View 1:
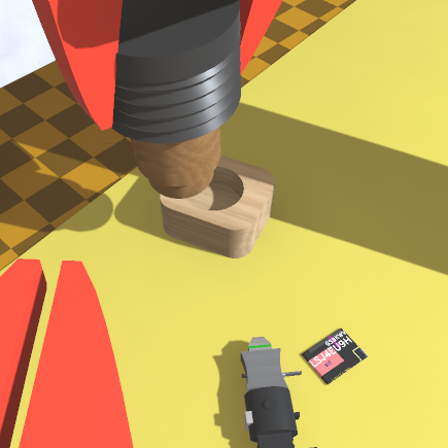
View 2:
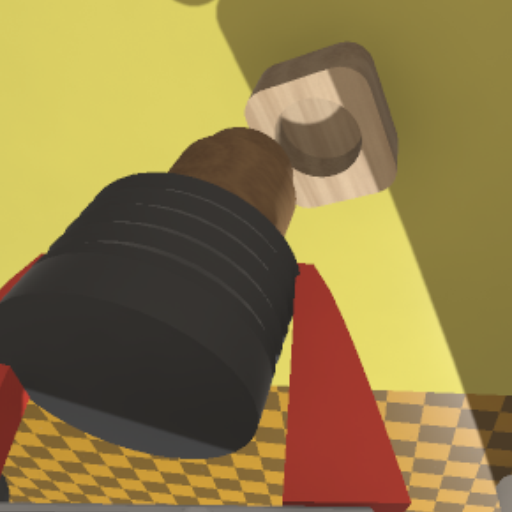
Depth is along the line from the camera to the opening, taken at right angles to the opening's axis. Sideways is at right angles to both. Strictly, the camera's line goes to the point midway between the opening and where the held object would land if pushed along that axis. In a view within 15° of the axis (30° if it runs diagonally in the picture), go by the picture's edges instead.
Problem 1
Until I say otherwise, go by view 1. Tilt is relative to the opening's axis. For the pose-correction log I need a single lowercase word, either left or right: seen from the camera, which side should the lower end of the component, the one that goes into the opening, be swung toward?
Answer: left
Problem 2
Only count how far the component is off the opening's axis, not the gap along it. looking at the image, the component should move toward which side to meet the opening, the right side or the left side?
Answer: the right side
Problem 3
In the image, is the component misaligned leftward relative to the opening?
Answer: Yes
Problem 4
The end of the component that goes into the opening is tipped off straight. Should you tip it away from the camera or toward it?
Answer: toward
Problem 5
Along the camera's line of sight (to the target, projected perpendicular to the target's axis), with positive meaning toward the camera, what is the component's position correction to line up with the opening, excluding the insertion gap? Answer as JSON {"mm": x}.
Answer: {"mm": -12.7}
